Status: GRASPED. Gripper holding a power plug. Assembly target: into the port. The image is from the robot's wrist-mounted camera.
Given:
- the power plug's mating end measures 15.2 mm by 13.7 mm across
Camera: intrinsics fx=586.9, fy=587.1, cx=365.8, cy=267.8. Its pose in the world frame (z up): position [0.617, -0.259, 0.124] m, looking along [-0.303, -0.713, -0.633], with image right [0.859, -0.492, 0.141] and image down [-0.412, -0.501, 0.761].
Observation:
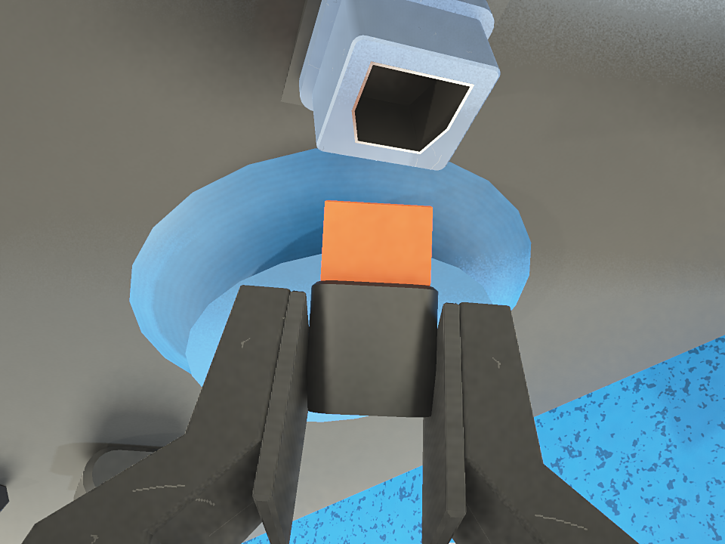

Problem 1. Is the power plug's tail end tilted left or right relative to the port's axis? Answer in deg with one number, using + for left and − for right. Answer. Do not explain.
+13
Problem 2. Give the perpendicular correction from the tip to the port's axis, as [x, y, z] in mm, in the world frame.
[9.2, 4.2, 0.8]
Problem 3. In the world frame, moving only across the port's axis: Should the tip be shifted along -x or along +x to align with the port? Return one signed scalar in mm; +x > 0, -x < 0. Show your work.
Move right ≈ 7.3 mm, along [0.94, -0.33, 0.04]
Move to the far side ≈ -7.1 mm, along [-0.33, -0.94, -0.07]
x: 7.3 × 0.94 + -7.1 × -0.33 = 9.2 mm
Answer: +9.2
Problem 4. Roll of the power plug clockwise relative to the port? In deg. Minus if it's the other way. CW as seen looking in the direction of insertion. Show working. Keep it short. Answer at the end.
Across its tip, its midline runs from (325, 211) to (425, 216)
Matched to the port, that would run from (327, 207) to (421, 219)
So it's rolled about 17° counterclockwise
Answer: -17
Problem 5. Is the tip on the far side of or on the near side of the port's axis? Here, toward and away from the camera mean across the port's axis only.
Far side
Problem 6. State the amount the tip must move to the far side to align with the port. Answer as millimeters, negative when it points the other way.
-7.1
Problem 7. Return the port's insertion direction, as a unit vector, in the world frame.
[0.06, 0.06, -1.00]
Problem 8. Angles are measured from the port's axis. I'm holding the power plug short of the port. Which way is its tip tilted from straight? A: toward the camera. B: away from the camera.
A
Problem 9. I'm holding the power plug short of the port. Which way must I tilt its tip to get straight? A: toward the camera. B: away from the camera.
B
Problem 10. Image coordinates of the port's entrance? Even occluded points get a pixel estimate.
(405, 113)
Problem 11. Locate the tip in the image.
(375, 214)
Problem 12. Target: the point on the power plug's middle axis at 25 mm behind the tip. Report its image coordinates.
(368, 380)
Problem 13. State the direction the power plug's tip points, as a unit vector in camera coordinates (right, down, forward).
[0.04, -0.99, 0.14]
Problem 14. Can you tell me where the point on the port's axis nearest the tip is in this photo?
(418, 172)
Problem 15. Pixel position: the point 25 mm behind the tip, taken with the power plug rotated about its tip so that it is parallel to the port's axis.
(400, 362)
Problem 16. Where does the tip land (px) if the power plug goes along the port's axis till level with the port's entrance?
(366, 155)
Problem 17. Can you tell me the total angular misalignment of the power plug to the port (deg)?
28 degrees
